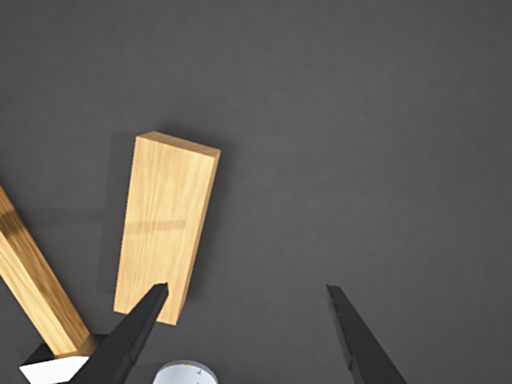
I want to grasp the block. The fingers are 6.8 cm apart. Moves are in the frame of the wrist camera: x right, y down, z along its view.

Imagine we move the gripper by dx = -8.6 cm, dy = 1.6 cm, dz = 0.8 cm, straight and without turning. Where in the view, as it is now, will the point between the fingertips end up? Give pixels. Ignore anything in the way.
(61, 318)

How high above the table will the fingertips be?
10.6 cm

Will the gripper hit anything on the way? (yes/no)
no

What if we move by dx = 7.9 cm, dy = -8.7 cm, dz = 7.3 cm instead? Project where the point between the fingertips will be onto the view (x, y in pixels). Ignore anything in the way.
(361, 127)

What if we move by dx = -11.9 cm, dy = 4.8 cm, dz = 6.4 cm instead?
(73, 326)
